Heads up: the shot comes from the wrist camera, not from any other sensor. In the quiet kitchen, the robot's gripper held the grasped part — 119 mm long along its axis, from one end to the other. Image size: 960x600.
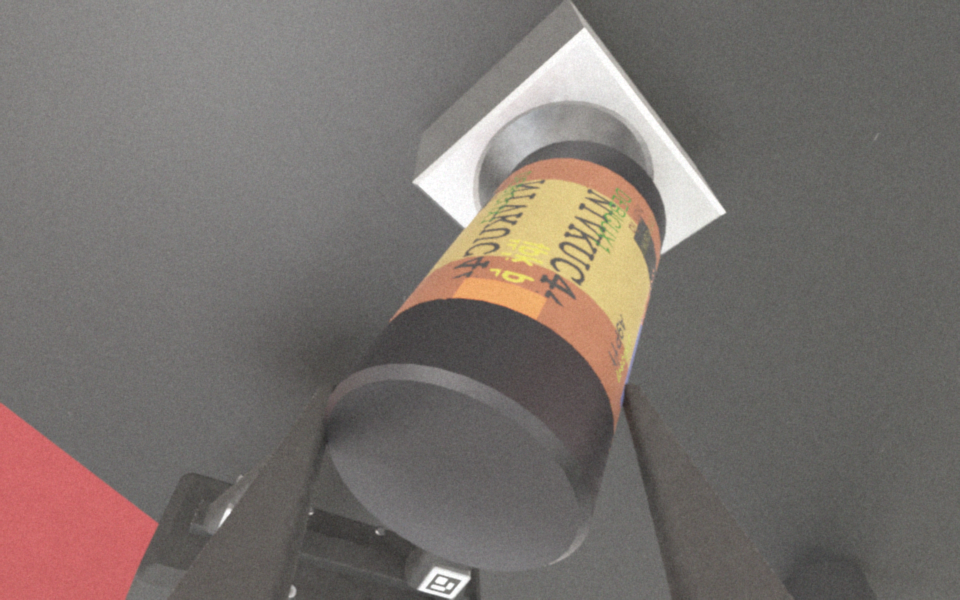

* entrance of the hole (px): (562, 190)
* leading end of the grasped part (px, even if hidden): (580, 219)
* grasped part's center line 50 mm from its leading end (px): (540, 297)
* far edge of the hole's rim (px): (579, 257)
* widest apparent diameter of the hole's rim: 172 px
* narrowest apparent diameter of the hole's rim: 151 px
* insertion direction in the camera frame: [0.00, -0.61, 0.79]
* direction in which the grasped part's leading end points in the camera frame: [0.35, -0.55, 0.76]
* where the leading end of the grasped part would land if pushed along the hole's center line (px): (575, 199)
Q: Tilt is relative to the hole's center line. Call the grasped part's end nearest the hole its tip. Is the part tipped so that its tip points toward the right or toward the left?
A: Its tip points toward the right.
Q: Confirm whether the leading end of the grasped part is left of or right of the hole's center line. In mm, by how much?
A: right, 3.6 mm
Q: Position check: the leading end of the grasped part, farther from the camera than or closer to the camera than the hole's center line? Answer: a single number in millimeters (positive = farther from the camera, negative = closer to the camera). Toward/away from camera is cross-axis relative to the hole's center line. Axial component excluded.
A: 5.0
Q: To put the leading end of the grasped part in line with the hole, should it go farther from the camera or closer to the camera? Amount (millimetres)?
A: closer, 5.0 mm
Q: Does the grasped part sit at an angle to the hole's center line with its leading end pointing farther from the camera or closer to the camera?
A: farther
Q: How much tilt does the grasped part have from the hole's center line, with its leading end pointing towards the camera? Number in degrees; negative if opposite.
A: -8
